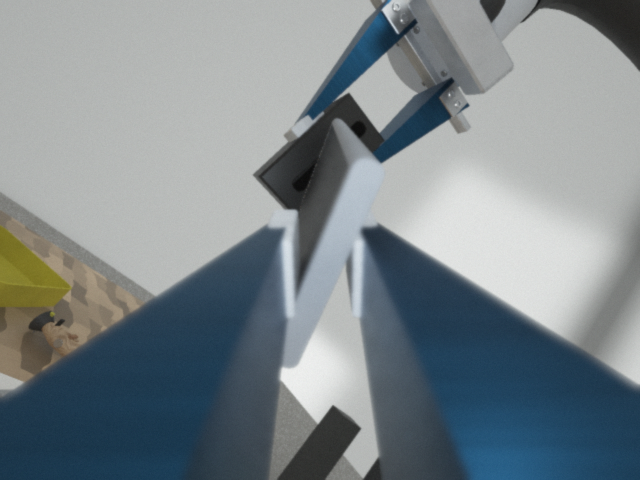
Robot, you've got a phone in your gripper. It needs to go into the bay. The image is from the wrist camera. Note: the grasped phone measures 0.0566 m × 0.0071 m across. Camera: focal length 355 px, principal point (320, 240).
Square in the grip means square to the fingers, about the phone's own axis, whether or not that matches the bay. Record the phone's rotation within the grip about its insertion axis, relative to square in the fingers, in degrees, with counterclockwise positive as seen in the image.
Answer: -22°
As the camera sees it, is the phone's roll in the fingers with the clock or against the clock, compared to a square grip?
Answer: with the clock
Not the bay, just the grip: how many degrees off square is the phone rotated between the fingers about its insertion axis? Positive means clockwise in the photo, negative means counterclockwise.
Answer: 22°
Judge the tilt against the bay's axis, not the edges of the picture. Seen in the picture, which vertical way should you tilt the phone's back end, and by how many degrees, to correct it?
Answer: Up, 10°
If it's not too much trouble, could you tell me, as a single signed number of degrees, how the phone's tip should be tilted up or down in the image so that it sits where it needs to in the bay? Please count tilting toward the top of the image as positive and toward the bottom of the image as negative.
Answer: -10°
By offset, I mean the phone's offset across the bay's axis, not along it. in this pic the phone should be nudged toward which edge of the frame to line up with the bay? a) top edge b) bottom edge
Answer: a
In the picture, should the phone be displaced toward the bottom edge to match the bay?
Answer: No
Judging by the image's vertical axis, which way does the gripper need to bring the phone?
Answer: Up
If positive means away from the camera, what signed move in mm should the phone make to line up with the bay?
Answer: +7 mm
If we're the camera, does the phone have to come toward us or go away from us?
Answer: away from us
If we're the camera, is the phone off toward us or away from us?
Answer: toward us
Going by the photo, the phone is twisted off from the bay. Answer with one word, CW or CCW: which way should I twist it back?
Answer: CW
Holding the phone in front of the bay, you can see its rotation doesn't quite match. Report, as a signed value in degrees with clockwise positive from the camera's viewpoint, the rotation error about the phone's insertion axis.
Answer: -29 degrees
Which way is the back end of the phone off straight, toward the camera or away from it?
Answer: Toward the camera, by 15°.
